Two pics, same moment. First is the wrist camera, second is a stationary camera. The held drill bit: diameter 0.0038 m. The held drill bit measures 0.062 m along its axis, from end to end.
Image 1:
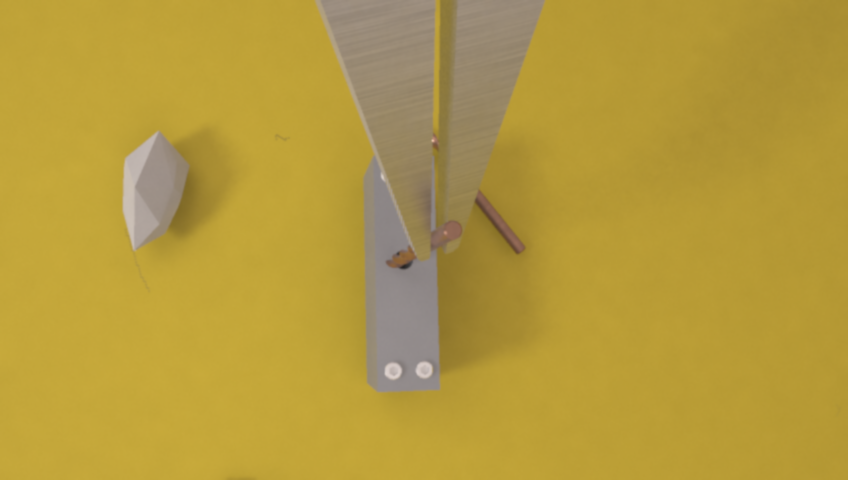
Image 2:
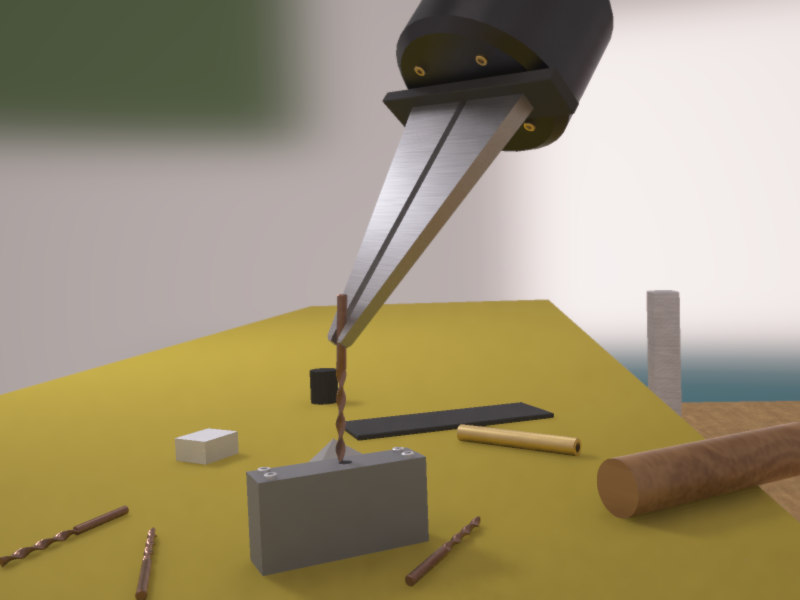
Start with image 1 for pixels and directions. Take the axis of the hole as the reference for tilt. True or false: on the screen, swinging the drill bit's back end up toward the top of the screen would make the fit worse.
True

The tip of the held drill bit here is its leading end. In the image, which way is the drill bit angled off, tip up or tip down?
Tip down

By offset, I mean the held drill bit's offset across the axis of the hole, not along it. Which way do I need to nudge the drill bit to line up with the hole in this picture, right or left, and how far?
Right, 3.2 mm

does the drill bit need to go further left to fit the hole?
no

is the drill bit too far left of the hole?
yes

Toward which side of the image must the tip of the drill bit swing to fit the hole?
Right

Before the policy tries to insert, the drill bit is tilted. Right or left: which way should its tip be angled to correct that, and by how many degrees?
Right, 4 degrees

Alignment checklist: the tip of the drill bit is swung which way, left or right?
left

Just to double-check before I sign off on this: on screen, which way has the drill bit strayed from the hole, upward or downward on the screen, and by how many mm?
Downward, 0.9 mm

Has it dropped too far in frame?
Yes

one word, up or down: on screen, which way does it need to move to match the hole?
up
